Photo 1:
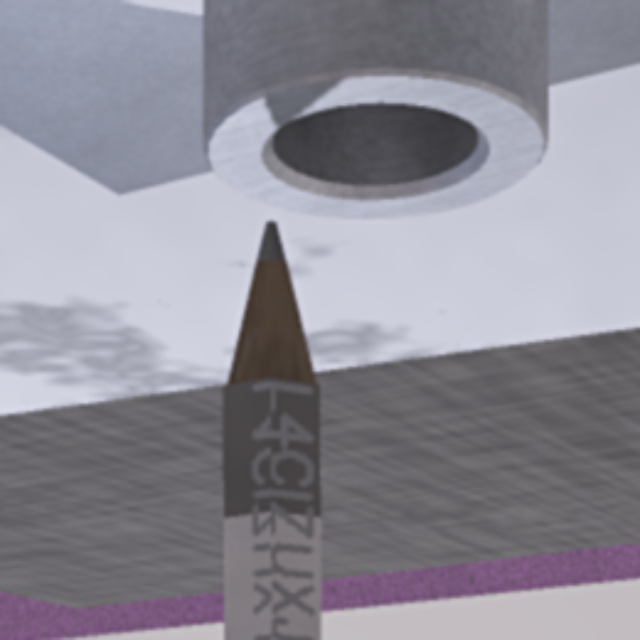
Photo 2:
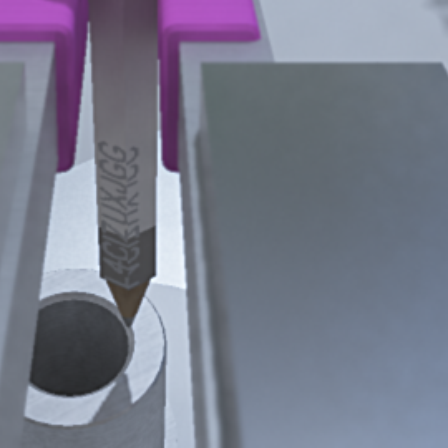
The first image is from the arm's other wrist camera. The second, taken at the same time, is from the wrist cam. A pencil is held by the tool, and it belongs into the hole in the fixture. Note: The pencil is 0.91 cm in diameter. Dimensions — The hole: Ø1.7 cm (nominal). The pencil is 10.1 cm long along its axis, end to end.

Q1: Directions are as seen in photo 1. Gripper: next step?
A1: Move the pencil 9 mm to the right. Then slide it straight in.
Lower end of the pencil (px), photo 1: (271, 222)
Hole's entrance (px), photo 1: (375, 154)
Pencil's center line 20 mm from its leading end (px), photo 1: (272, 469)
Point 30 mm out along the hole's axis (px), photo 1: (374, 521)
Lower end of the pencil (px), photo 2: (129, 325)
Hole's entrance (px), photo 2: (71, 342)
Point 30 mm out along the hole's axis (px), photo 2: (64, 207)
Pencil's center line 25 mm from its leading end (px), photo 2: (126, 209)
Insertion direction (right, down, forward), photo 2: [0.00, 0.78, 0.62]
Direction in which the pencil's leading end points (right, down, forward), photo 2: [0.01, 0.78, 0.62]
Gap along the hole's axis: 6 mm
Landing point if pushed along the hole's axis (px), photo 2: (129, 349)
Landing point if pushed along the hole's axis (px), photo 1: (271, 148)
